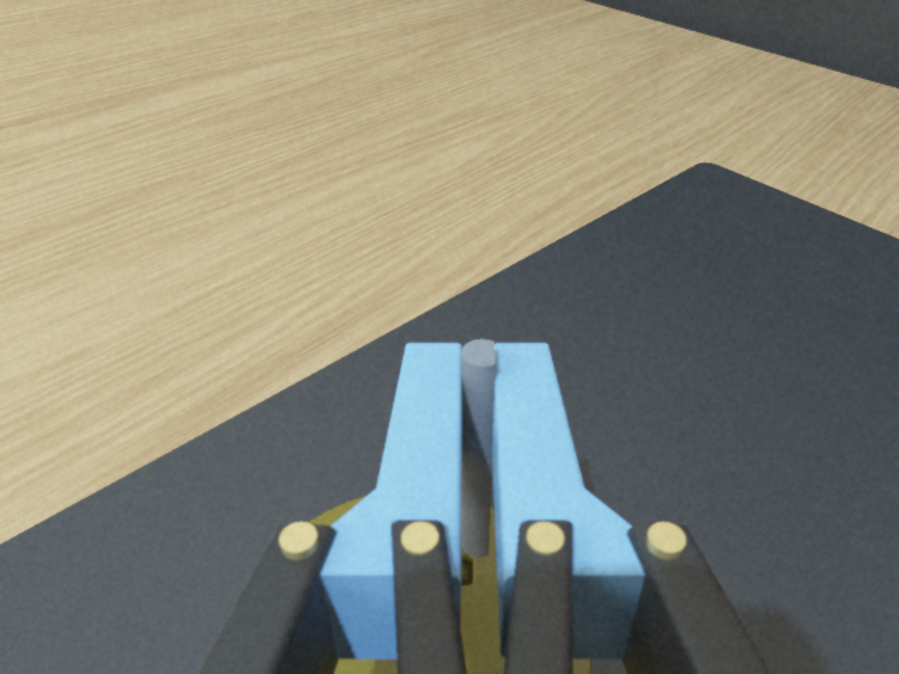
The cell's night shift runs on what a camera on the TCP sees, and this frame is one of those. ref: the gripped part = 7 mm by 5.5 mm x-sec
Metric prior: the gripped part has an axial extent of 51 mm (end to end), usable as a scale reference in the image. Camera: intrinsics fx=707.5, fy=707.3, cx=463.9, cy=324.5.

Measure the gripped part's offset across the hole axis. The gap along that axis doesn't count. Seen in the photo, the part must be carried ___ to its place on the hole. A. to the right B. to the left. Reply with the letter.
B
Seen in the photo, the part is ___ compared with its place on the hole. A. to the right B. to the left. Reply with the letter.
A
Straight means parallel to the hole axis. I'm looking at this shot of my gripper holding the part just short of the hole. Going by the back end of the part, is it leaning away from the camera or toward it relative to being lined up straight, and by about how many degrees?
Away from the camera, 2°
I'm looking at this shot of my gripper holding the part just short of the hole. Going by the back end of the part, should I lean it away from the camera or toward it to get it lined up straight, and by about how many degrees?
Toward the camera, 2°
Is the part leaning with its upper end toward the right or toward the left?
Its upper end is leaning toward the left.
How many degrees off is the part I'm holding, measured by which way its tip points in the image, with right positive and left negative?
4°
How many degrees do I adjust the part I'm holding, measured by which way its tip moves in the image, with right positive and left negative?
-4°
